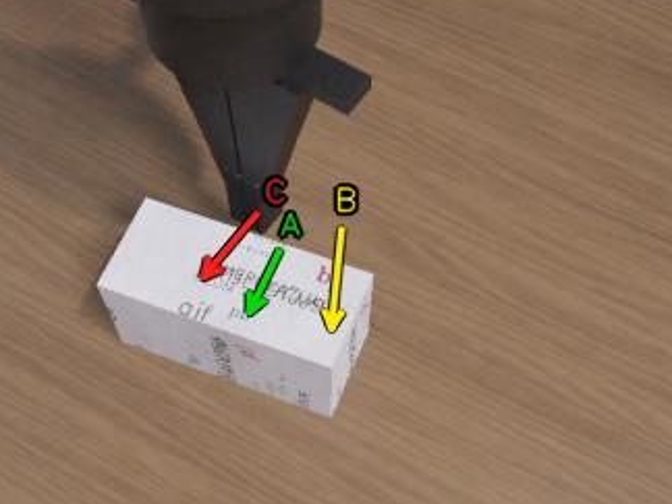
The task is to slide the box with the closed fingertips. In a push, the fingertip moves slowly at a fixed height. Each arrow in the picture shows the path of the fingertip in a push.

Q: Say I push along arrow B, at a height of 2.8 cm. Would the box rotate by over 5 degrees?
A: Yes
